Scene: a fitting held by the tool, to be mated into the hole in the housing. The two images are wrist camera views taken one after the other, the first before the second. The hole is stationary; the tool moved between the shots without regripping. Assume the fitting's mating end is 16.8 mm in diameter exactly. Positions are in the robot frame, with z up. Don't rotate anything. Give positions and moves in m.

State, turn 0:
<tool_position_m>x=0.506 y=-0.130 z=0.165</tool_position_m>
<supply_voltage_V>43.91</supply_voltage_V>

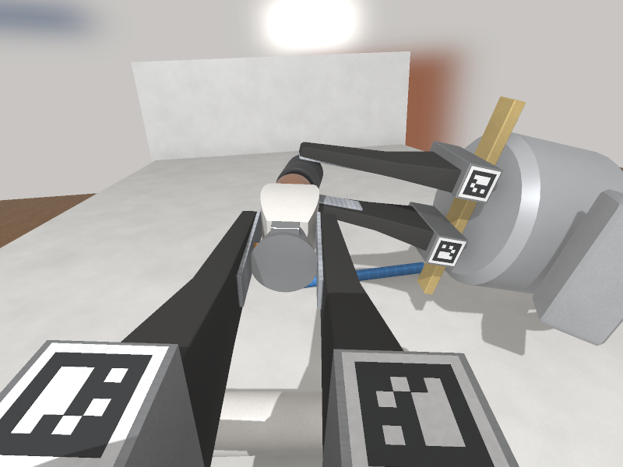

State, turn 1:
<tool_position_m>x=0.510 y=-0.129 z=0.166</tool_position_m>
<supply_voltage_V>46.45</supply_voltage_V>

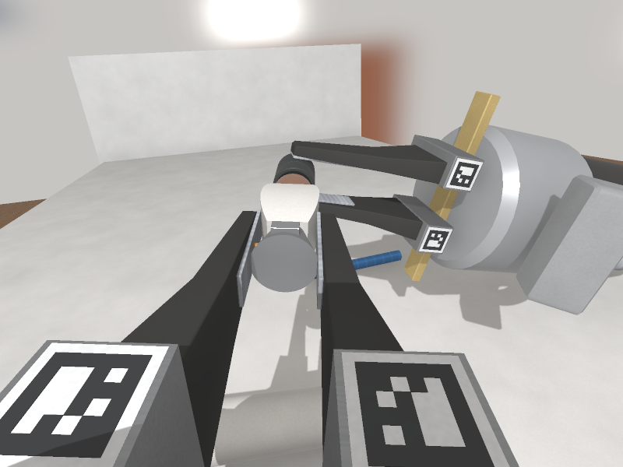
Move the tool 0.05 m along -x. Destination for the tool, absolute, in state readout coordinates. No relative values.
x=0.460 y=-0.129 z=0.166
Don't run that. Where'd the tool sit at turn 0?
x=0.506 y=-0.130 z=0.165
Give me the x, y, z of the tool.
x=0.510 y=-0.129 z=0.166
